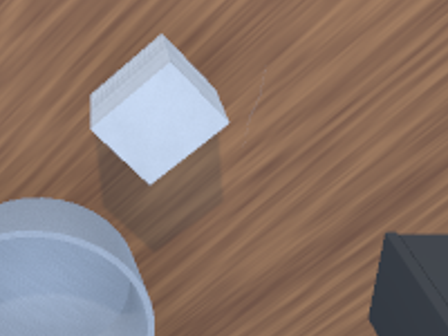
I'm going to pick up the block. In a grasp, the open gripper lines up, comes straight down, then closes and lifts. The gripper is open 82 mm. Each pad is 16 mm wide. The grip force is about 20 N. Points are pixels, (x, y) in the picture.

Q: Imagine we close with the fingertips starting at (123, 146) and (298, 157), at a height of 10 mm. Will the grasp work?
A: No.
